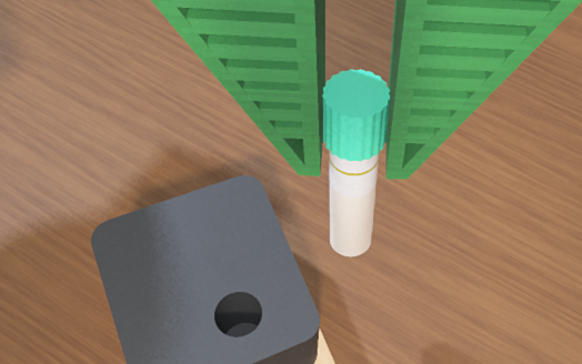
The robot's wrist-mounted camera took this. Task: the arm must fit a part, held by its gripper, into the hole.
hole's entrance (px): [238, 314]
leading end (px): [350, 240]
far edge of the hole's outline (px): [238, 291]
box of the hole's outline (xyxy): [214, 291, 262, 337]
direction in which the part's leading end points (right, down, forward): [-0.08, 0.63, 0.78]
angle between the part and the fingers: 0.0 degrees
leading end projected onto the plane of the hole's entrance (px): [348, 254]
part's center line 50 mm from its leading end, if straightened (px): [365, 133]
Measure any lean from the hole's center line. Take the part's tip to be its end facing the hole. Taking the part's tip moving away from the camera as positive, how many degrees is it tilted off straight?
-7.2°
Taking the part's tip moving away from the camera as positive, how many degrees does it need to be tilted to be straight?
7.2°
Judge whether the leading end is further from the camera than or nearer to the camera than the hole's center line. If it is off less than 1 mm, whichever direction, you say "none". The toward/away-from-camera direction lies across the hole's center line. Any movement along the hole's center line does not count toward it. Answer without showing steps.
further
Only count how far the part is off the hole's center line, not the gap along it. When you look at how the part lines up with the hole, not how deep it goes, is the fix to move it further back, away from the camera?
No
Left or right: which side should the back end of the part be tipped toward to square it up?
Right
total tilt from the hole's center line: 7.4 degrees
